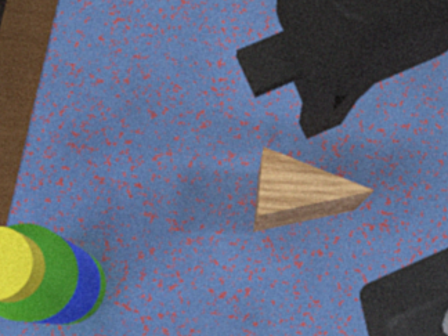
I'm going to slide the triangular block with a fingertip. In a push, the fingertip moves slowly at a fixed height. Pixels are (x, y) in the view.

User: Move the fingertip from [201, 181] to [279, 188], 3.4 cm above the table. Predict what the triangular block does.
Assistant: It slides along with almost no turn.
